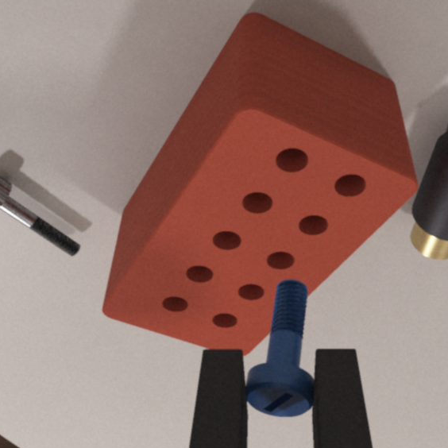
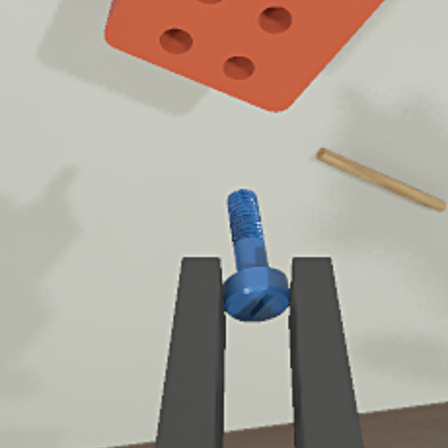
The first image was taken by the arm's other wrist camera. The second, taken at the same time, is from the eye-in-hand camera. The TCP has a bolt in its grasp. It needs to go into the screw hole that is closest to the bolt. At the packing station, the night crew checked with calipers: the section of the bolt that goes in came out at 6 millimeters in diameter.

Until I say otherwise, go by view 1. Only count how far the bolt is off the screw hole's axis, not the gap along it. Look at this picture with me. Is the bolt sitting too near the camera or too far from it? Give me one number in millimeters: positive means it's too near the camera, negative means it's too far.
+0.9 mm
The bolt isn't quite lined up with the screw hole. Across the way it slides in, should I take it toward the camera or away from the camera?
away
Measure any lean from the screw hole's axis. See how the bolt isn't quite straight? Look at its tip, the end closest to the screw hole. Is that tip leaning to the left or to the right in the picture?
Right
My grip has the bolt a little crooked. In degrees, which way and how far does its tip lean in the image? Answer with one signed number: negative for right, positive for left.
-7.3°
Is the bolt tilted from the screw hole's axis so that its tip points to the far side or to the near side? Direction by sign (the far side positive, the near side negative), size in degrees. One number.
-1.0
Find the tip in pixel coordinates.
(292, 287)
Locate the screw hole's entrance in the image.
(292, 160)
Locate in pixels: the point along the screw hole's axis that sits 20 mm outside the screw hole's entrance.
(294, 225)
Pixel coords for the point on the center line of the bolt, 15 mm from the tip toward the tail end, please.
(283, 359)
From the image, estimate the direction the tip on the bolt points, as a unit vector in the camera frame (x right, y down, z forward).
[0.14, -0.71, 0.69]
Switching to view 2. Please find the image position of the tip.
(241, 198)
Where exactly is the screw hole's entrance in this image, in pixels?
(238, 68)
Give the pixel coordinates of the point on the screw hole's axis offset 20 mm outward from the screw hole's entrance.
(237, 132)
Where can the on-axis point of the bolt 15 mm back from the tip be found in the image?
(252, 265)
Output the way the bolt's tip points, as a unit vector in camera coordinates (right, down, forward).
[-0.11, -0.68, 0.73]
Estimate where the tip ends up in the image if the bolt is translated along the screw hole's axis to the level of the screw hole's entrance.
(242, 71)
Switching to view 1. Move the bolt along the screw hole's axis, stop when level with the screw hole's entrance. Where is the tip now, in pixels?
(288, 157)
